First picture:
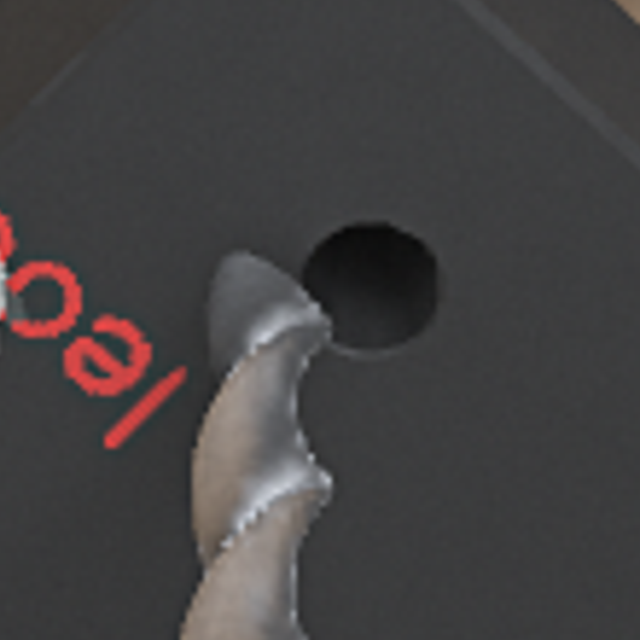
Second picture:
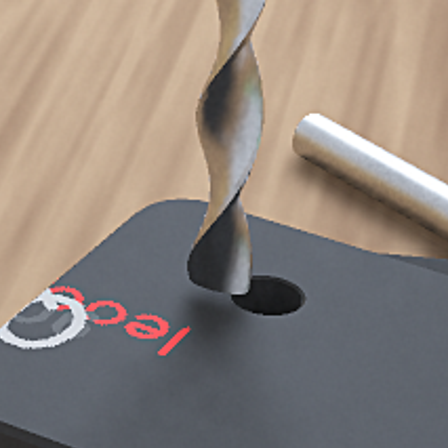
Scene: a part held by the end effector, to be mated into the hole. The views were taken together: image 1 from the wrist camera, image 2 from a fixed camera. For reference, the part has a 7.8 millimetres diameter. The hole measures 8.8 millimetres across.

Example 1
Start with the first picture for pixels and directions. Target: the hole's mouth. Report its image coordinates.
[370, 290]

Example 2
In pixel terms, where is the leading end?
[271, 295]

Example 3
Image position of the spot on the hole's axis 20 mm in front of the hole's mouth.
[386, 448]

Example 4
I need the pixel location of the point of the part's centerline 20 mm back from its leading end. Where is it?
[264, 453]

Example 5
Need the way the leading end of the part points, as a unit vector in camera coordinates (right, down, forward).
[0.03, -0.26, 0.96]

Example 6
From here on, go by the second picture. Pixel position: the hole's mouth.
[267, 295]

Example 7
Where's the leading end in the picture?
[218, 284]

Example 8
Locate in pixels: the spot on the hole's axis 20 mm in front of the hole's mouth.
[285, 145]

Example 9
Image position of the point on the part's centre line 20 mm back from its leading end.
[228, 132]

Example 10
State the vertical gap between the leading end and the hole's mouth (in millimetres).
2

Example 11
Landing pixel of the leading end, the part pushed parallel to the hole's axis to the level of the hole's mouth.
[217, 297]

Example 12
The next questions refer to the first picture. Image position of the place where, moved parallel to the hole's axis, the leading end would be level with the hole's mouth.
[270, 282]

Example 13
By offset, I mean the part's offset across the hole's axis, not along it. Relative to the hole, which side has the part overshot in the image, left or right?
Left

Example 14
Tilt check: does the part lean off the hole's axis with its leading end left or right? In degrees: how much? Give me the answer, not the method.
2 deg right

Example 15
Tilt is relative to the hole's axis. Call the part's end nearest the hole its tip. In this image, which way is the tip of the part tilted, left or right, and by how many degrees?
Right, 2 degrees

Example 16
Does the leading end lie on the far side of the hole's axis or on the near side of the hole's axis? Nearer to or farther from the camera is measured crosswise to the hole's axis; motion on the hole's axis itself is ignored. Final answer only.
near side

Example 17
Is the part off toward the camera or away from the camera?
toward the camera
